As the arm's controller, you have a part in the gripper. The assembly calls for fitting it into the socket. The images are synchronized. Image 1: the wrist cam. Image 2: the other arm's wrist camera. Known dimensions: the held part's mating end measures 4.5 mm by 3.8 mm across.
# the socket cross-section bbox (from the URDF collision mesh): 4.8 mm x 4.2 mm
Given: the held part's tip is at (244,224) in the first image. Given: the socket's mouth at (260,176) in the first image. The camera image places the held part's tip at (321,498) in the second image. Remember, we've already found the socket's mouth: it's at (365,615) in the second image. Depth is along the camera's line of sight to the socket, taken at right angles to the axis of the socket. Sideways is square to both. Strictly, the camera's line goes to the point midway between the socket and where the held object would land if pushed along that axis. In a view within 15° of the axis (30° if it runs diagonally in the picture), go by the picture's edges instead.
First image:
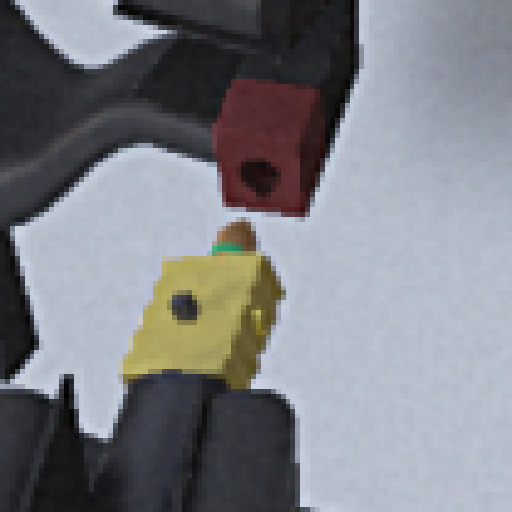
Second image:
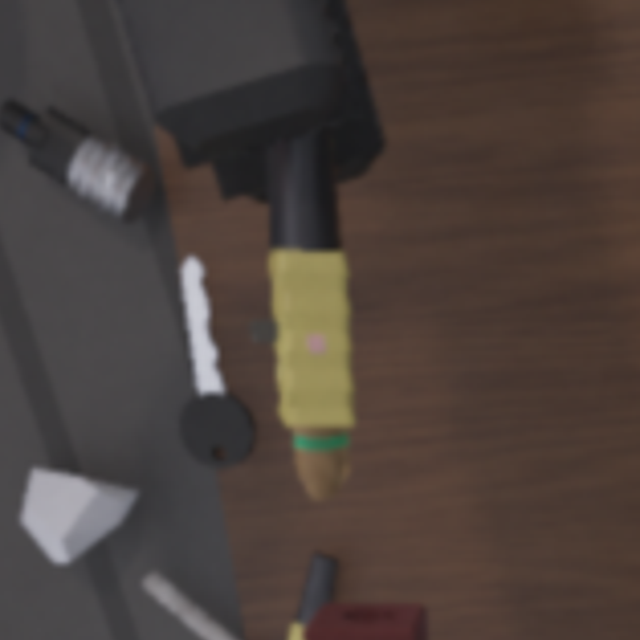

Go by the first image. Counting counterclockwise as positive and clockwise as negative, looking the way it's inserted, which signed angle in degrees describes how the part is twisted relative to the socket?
15.9°

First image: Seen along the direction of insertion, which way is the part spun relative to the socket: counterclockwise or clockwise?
It's spun counterclockwise.

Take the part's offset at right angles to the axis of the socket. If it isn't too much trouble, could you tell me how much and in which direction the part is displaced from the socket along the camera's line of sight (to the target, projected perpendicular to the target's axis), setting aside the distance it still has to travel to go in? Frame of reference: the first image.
3.6 mm toward the camera
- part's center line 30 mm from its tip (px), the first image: (143,493)
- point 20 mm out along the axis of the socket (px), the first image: (200,329)
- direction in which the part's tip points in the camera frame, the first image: [0.20, -0.78, 0.59]
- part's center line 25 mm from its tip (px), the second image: (301,178)
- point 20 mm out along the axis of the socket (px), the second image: (347,378)
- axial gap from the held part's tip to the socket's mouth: 9.9 mm
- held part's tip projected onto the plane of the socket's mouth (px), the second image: (331,610)
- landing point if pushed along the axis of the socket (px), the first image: (272,151)

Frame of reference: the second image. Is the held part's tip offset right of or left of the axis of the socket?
left

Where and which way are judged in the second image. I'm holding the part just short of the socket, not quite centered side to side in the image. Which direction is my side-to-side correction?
Rightward.
